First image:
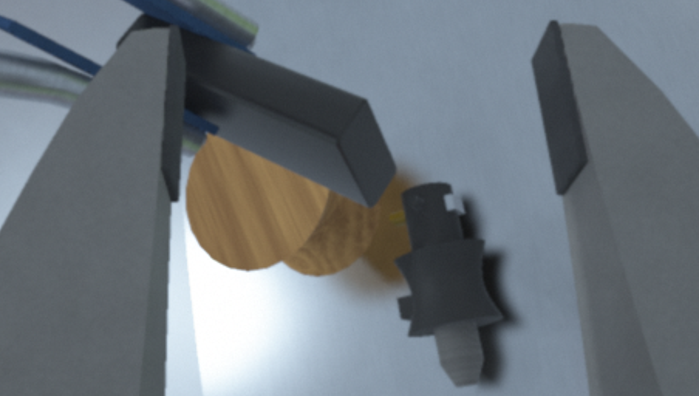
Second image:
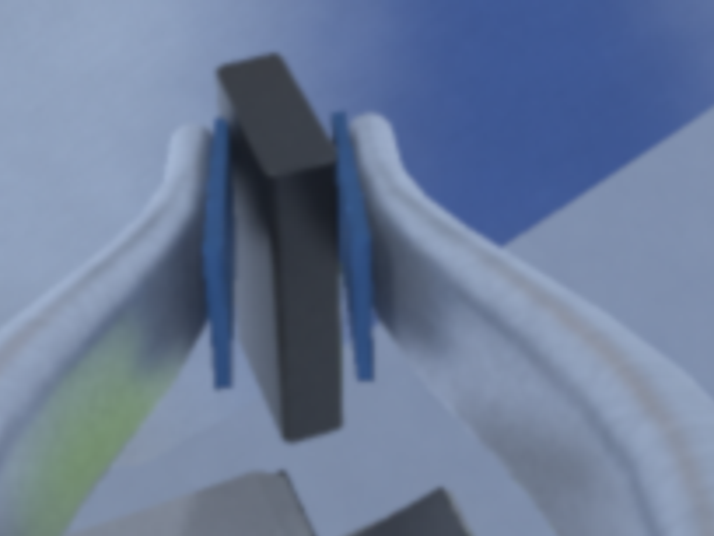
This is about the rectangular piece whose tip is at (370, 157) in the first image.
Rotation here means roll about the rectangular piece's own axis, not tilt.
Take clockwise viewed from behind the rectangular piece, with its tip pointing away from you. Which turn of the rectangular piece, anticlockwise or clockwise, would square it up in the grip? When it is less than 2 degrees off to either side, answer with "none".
clockwise

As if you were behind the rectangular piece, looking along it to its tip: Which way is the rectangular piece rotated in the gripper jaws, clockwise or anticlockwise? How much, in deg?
16.7 degrees anticlockwise

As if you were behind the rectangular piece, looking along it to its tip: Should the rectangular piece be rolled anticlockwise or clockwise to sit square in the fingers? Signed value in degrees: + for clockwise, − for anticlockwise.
16.7

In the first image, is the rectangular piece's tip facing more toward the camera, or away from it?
toward

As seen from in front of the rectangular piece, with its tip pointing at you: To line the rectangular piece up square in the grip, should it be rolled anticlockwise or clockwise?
anticlockwise
